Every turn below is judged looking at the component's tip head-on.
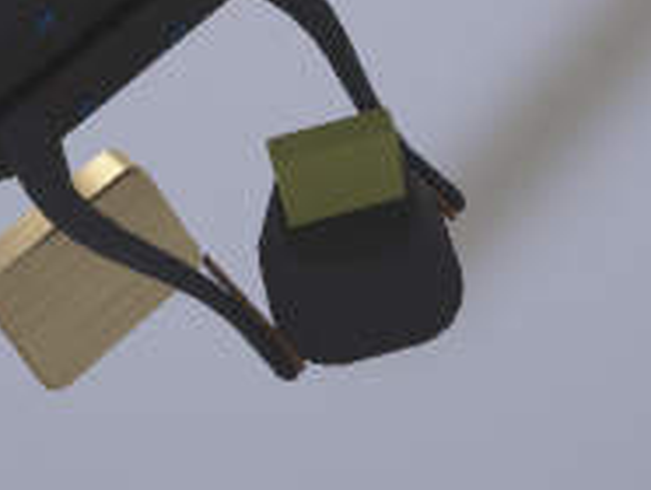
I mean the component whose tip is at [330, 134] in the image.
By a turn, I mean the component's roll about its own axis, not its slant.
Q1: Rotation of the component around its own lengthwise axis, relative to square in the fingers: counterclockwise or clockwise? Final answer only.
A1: Clockwise
